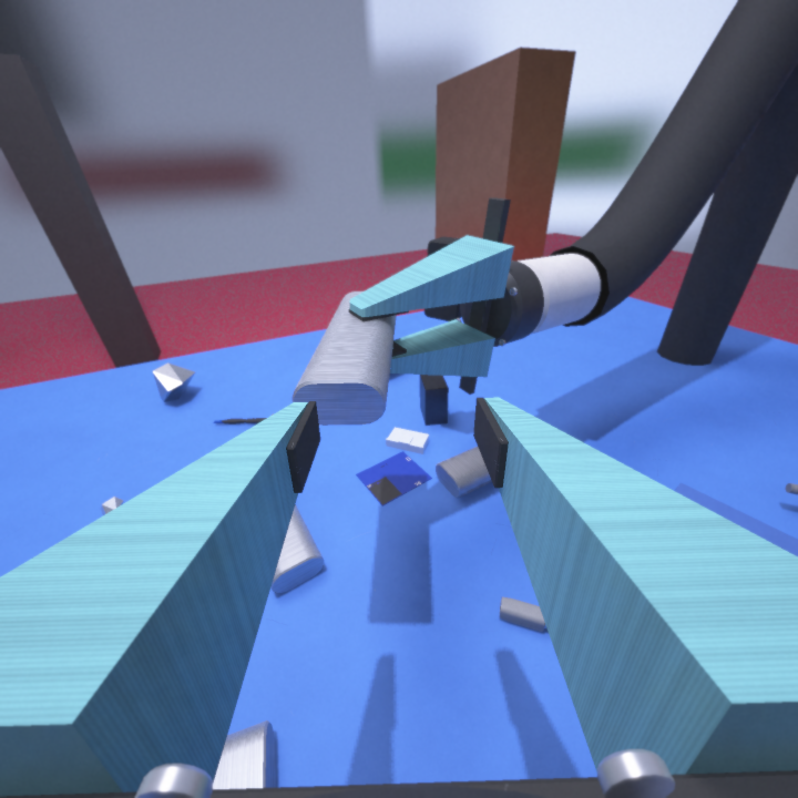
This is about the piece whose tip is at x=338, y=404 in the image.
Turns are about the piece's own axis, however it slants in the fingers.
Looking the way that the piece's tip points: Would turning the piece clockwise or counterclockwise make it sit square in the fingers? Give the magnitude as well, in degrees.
5 degrees counterclockwise
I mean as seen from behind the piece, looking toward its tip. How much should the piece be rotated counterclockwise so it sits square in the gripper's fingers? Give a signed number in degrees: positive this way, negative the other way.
+5
